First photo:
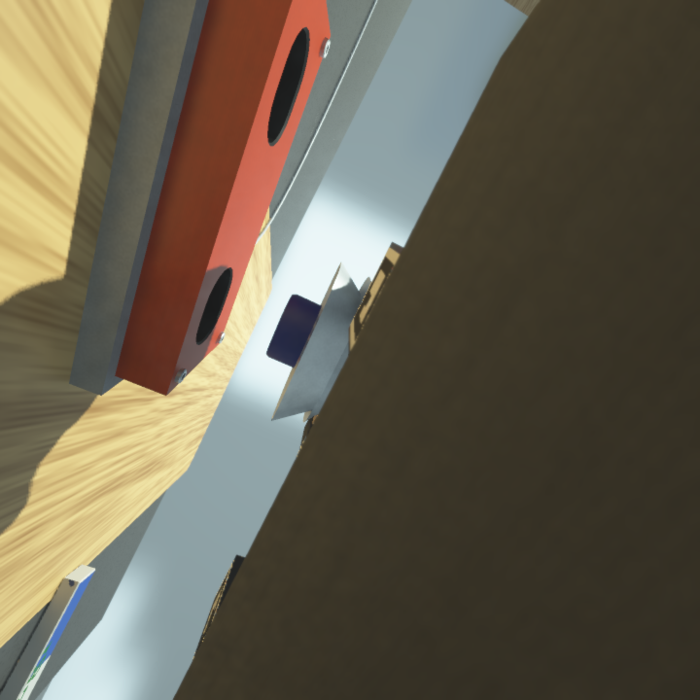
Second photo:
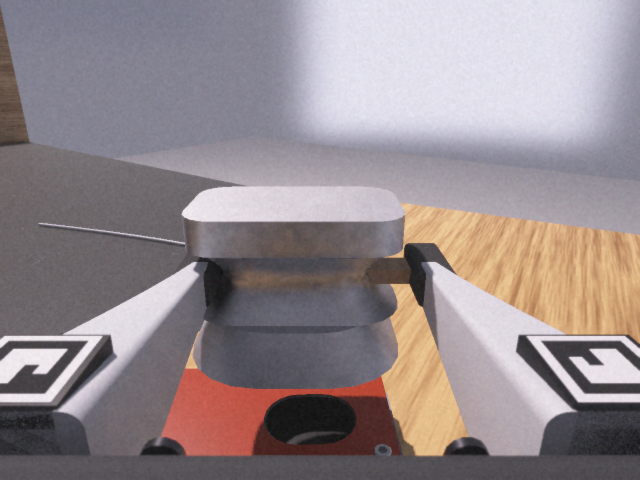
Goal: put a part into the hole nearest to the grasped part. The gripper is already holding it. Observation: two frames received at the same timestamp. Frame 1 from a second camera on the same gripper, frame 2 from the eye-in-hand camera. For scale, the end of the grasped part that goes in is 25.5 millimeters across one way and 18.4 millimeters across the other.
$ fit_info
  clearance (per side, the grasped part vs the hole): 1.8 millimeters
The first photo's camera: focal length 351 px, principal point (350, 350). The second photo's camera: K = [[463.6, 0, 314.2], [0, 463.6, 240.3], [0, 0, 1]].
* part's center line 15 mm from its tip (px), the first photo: (317, 341)
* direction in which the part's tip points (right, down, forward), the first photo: [-0.90, -0.40, -0.15]
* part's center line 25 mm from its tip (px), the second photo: (296, 286)
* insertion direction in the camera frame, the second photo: [0.00, 0.94, 0.35]

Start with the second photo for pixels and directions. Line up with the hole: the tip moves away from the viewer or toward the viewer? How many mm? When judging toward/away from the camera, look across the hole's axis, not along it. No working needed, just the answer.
0 mm
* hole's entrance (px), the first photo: (215, 306)
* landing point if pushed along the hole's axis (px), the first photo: (218, 297)
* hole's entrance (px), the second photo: (310, 417)
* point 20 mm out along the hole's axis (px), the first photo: (267, 329)
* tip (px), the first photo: (279, 324)

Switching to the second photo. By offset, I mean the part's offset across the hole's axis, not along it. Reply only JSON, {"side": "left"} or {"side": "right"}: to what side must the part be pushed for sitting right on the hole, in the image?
{"side": "right"}
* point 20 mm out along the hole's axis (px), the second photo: (309, 366)
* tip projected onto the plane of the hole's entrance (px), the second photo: (298, 418)
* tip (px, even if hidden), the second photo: (297, 358)
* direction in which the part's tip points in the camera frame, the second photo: [0.00, 0.94, 0.35]
